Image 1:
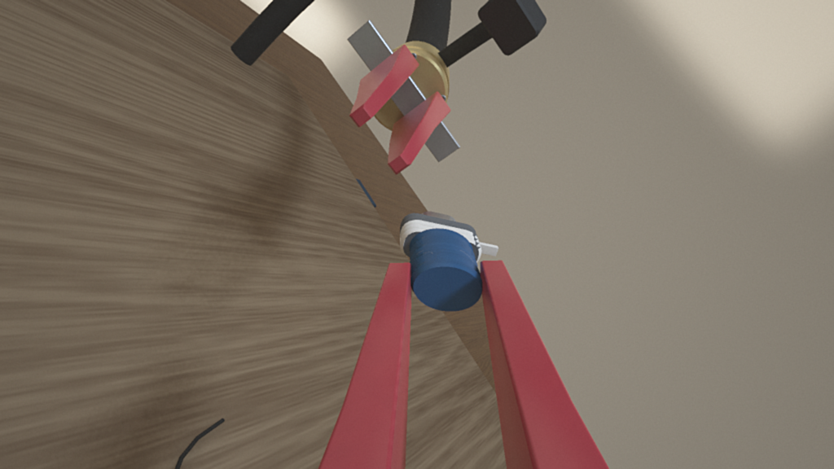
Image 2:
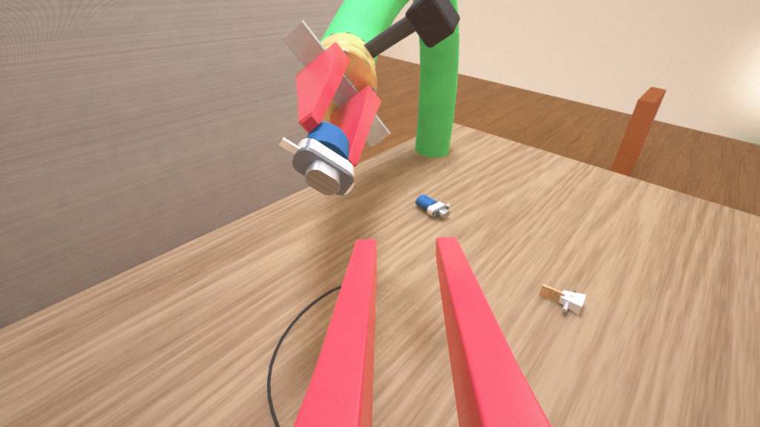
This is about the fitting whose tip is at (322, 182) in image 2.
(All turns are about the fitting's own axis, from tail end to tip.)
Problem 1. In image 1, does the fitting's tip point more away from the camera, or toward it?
away
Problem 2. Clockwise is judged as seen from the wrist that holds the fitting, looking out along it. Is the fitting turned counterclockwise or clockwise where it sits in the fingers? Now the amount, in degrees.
clockwise, 16 degrees
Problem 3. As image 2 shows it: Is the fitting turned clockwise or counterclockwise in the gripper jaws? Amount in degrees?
counterclockwise, 16 degrees
